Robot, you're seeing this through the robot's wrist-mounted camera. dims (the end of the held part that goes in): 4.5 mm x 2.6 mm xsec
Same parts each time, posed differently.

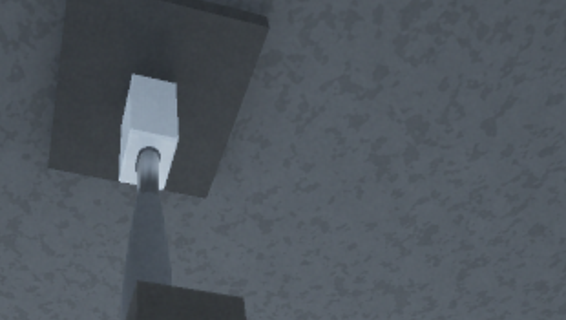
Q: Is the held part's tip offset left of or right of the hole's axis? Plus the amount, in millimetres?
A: 0.0 mm
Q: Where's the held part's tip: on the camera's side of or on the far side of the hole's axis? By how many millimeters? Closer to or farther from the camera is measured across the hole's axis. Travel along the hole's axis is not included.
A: 0.0 mm
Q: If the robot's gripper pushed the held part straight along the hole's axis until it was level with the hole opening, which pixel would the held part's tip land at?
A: (147, 162)
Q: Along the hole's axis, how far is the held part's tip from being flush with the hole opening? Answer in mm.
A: 0.1 mm

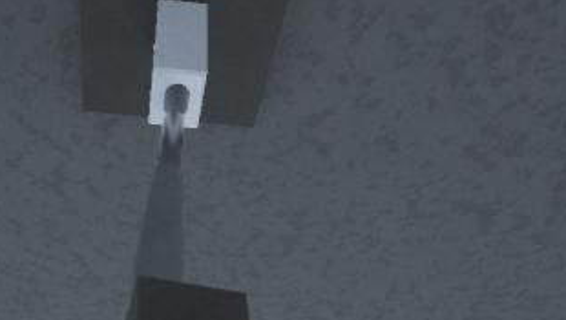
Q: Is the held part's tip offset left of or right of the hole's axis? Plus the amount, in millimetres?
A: 0.4 mm left
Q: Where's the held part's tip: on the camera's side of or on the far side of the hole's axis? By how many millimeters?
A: 2.0 mm to the far side
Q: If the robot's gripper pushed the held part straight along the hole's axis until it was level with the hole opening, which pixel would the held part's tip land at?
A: (173, 113)
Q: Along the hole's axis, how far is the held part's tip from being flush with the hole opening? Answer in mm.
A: 2.0 mm
